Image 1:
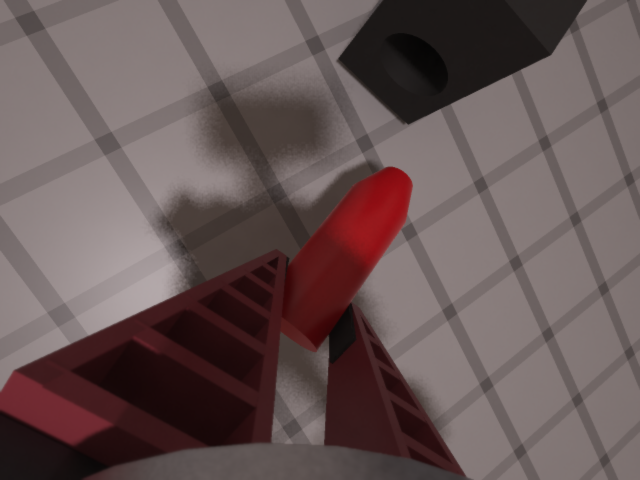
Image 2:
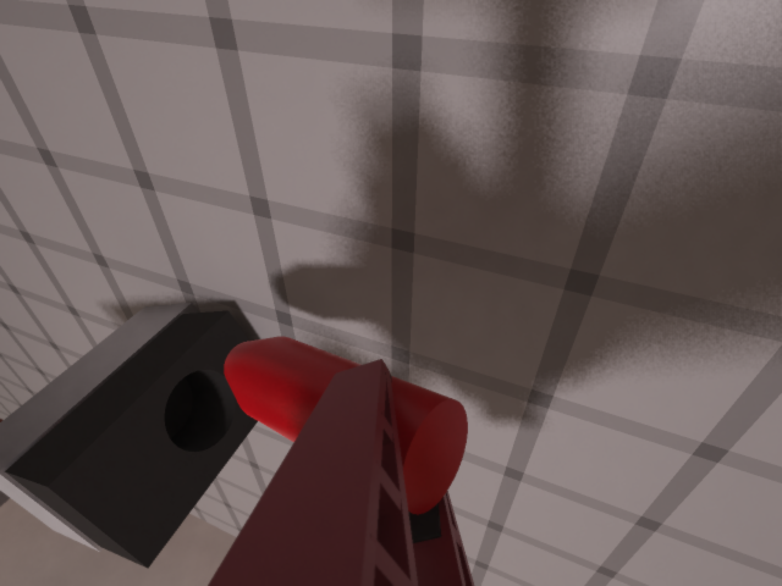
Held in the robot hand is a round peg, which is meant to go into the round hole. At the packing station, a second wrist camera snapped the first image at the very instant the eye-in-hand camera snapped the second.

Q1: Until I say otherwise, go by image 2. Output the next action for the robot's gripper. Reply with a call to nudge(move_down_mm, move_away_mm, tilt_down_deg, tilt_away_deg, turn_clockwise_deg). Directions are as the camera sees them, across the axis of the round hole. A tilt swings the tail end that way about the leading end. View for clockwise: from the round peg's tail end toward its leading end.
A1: nudge(16.8, 15.8, -15, 4, 0)
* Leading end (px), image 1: [396, 180]
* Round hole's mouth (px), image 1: [412, 66]
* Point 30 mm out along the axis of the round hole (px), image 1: [371, 124]
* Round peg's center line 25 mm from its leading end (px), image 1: [364, 223]
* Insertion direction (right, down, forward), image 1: [0.57, -0.81, 0.13]
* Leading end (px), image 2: [245, 363]
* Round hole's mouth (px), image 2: [202, 410]
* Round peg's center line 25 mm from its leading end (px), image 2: [294, 387]
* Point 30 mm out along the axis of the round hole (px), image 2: [255, 415]
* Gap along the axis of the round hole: 40 mm
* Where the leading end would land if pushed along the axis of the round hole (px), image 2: [172, 362]
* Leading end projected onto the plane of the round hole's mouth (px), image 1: [447, 107]
